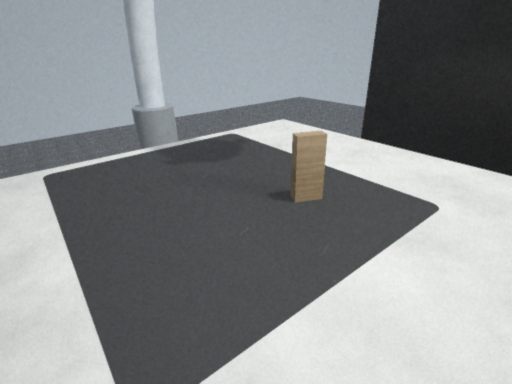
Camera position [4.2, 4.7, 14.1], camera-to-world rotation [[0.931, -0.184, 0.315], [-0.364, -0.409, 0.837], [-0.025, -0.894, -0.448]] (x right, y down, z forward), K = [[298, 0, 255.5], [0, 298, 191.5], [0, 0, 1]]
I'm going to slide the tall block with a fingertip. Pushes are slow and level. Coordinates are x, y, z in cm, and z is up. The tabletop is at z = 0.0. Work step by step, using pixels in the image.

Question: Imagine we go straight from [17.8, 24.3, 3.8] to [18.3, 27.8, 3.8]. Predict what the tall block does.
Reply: Center of mass: [307, 167]
Path: [323, 176] to [307, 162]
The push is 3.8 cm up, and the edge of the base is 0.7 cm past the center of mass.
Tipping takes table friction over about 0.2, and most tables have more.
Answer: It starts to tip over.
